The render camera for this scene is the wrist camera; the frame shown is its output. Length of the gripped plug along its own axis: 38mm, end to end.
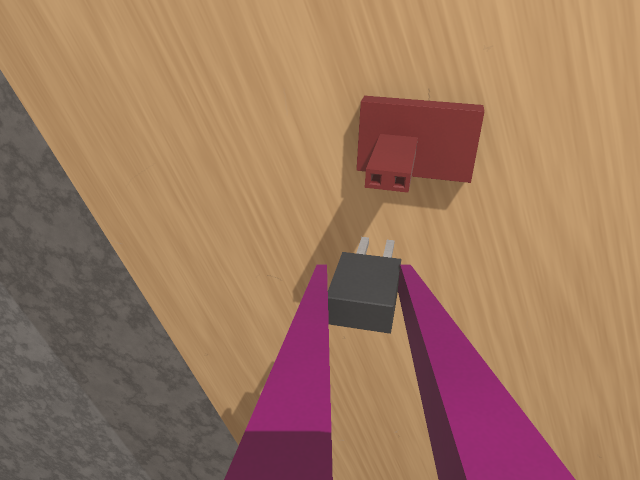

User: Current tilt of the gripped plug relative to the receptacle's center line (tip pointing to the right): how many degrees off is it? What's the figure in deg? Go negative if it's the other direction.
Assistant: 0
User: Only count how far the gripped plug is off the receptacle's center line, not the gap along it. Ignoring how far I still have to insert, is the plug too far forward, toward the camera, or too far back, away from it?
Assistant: It's too far back.
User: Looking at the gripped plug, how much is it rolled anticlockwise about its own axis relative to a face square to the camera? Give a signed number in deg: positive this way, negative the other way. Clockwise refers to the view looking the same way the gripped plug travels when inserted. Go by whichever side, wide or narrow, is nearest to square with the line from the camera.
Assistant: 9
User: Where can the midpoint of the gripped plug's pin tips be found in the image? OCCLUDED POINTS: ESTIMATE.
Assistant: [377, 241]
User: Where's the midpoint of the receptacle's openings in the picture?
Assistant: [387, 180]
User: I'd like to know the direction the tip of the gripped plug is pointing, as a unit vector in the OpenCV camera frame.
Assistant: [0.23, -0.49, 0.84]
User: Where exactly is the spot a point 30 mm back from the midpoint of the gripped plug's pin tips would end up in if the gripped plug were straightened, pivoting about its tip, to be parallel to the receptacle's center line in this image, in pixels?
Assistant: [363, 297]
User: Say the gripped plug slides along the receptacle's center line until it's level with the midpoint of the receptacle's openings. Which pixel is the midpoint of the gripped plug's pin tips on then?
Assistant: [384, 216]
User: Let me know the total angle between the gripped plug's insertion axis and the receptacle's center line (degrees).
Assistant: 0°
